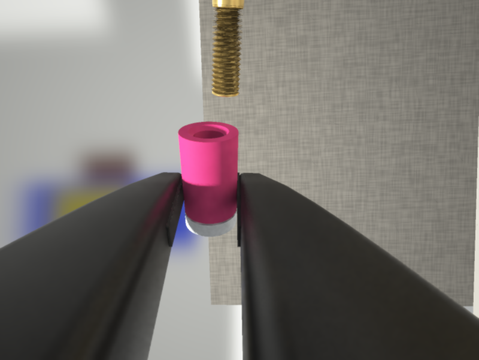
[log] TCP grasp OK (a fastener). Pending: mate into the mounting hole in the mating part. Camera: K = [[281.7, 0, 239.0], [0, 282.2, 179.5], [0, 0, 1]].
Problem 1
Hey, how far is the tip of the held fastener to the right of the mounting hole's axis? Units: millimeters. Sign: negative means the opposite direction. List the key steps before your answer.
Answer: Tip at (225, 93), mounting hole at (208, 131)
Gap along the axis ≈ 6.9 mm
Pushed straight in, it lands at (225, 124)
Its miss has a component of 16.9 px to the right
Scale that way ≈ 4.59 px/mm
Offset = 16.9 / 4.59 = 3.7 mm
So: 3.7
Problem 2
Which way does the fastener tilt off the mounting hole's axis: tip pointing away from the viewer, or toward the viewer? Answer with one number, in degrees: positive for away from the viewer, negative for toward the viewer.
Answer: 1
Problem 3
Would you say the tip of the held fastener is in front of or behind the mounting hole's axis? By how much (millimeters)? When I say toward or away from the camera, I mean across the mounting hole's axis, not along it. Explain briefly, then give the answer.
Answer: Tip at (225, 93), mounting hole at (208, 131)
Gap along the axis ≈ 6.9 mm
Pushed straight in, it lands at (225, 124)
Its miss has a component of 6.2 px away from the viewer
Scale that way ≈ 1.55 px/mm
Offset = 6.2 / 1.55 = 4.0 mm
So: 4.0 mm behind
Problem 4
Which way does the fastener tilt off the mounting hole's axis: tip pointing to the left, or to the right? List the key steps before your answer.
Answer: Tip at (225, 93)
10 mm back along its center line: (227, 41)
If it were straight, that would be at (225, 41)
The difference has a component of 1.6 px to the right
At about 5.13 px/mm, that's 1.6 / 5.13 = 0.3 mm
Its rear end leans asin(0.3 / 10) = 2° that way, so its tip points to the left
So: left
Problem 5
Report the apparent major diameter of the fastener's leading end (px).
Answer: 27
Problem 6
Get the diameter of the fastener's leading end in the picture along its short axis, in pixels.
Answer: 7
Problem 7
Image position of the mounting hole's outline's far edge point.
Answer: (208, 125)
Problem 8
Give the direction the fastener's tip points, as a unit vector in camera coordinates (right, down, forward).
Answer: [-0.06, 0.86, 0.51]
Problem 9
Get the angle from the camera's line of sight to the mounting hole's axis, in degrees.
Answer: 70
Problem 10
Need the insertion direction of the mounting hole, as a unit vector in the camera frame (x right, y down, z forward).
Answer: [-0.03, 0.87, 0.50]
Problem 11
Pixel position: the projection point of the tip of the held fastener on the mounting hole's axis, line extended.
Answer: (207, 98)
